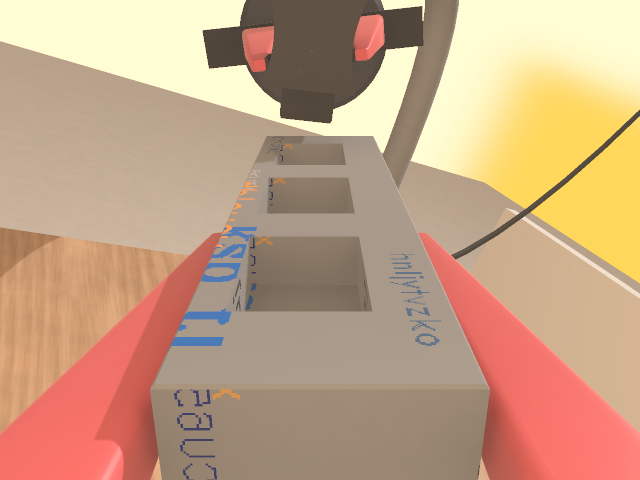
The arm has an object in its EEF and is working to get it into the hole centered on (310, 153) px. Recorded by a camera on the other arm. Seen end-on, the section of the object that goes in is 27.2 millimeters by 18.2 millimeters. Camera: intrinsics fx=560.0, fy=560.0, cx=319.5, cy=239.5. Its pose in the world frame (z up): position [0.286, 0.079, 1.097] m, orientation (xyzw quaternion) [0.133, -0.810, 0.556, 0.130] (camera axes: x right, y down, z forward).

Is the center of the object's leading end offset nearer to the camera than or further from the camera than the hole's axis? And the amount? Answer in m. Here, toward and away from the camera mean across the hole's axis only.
0.0289 m further
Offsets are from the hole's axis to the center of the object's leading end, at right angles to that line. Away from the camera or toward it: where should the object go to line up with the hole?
Toward it
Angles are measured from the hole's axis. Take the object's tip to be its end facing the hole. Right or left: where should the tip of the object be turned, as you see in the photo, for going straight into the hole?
right
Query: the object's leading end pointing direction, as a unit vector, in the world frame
[-0.26, 0.02, -0.97]
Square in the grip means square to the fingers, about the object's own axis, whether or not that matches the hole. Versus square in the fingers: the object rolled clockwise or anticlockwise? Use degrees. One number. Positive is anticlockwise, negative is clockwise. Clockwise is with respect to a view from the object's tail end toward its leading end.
0
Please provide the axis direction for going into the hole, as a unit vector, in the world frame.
[-0.36, -0.02, -0.93]
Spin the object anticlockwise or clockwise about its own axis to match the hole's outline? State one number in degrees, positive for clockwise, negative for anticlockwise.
0
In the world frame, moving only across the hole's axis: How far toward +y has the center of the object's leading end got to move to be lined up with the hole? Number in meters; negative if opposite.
0.0287
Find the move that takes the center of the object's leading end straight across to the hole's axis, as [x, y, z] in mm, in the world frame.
[-3.9, 28.7, 0.9]
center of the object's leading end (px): (306, 116)
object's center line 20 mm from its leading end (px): (312, 59)
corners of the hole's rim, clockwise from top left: (279, 143), (342, 143), (346, 164), (272, 164)
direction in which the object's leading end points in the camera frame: [-0.11, 0.94, 0.33]
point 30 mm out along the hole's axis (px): (309, 56)
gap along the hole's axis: 0.0074 m
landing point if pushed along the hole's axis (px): (306, 136)
